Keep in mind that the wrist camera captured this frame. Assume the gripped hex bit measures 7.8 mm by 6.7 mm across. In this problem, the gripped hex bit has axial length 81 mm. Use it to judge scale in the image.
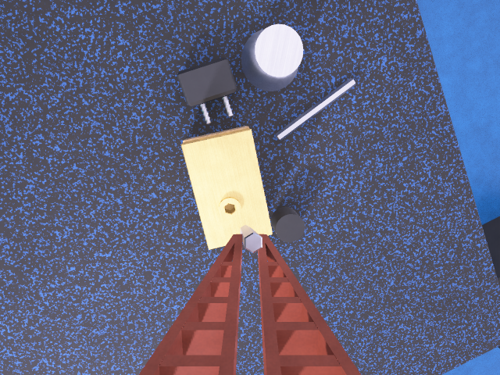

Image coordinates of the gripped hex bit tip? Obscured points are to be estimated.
(245, 230)

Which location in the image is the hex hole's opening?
(229, 208)

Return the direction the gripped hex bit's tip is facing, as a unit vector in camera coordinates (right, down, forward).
[-0.05, 0.09, 0.99]

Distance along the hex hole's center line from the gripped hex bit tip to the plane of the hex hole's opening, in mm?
27.6 mm

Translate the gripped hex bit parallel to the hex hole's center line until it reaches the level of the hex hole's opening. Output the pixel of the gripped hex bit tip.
(241, 217)

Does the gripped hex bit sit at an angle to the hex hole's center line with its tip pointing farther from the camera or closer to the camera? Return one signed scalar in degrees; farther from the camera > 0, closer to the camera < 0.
18

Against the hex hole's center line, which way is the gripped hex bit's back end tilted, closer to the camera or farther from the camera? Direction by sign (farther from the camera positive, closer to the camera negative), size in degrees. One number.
-18

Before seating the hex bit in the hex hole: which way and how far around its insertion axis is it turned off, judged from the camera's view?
clockwise 12°

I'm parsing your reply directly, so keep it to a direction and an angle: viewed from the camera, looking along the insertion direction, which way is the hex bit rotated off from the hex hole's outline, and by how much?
clockwise 12°

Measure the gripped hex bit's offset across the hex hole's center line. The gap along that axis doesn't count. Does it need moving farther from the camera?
No.

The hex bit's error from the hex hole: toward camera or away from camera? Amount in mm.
Away from camera, 8.2 mm.
